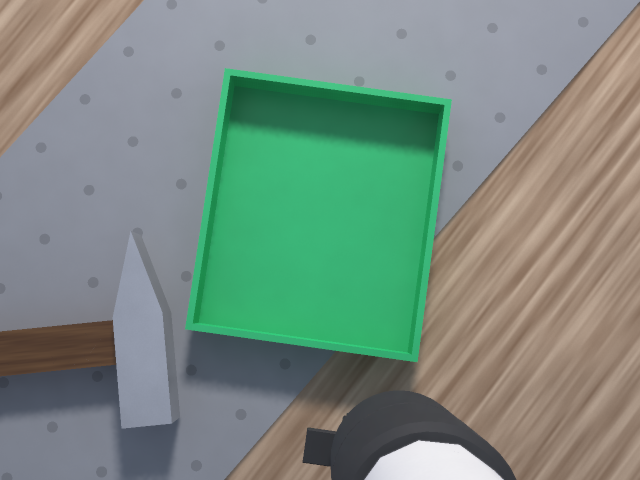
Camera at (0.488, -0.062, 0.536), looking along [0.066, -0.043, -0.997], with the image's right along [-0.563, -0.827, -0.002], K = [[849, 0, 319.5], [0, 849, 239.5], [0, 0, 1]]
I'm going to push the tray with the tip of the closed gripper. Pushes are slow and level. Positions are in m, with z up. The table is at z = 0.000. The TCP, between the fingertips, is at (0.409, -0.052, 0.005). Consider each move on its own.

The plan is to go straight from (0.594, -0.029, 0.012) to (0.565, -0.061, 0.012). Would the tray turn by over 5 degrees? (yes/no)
no

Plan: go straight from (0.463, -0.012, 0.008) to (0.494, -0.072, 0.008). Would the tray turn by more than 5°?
Yes

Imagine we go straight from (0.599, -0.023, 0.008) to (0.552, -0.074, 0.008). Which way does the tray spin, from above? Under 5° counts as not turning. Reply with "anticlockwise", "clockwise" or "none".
none
